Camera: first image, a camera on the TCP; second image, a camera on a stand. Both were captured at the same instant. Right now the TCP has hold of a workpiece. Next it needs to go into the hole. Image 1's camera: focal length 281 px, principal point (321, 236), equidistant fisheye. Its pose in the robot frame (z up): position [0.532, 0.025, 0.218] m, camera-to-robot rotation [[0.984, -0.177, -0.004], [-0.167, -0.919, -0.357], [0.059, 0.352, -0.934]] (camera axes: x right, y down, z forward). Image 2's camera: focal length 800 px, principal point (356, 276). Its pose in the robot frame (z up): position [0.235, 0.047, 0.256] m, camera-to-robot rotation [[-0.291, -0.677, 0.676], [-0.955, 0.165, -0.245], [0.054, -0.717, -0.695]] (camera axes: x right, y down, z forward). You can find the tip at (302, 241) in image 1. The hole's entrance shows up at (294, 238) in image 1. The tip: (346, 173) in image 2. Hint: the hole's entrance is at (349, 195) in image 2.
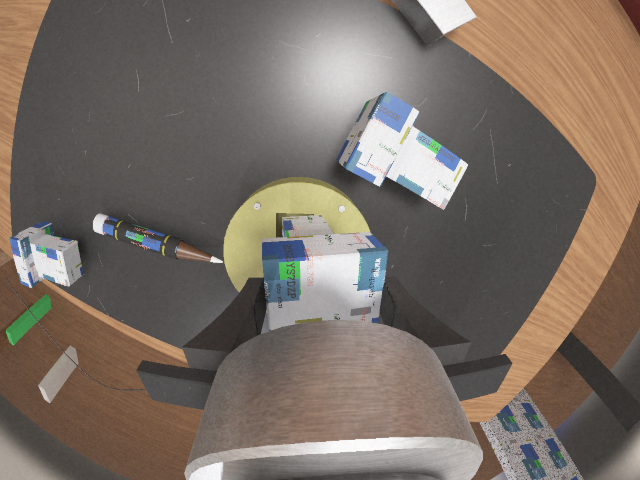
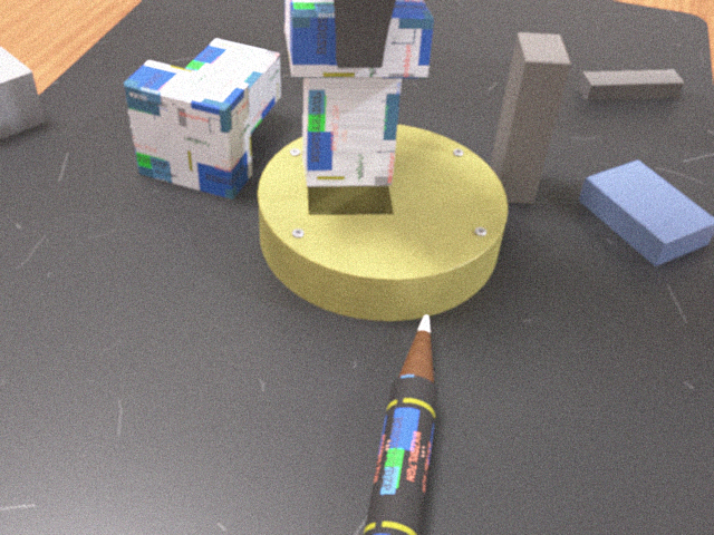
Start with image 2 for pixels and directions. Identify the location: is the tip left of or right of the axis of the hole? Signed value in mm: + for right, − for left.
-2.0
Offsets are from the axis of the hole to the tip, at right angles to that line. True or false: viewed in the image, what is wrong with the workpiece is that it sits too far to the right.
False
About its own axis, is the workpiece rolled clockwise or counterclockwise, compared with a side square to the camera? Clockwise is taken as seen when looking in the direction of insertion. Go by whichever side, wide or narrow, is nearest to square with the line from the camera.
Counterclockwise
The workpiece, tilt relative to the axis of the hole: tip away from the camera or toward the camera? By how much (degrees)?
Toward, 8°
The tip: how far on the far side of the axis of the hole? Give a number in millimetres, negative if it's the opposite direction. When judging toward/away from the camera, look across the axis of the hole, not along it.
5.4
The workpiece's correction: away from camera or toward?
Toward the camera.
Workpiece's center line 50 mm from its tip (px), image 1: (314, 276)
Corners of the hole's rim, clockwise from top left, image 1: (275, 212), (314, 214), (311, 262), (276, 261)
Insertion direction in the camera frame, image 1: [-0.06, -0.35, 0.93]
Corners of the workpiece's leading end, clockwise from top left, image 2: (305, 161), (380, 160), (388, 185), (309, 186)
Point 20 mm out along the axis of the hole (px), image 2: (351, 160)
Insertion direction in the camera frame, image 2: [-0.05, 0.72, 0.69]
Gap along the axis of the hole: 8.9 mm
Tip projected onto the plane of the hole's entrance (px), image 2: (345, 188)
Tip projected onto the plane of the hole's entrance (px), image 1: (302, 237)
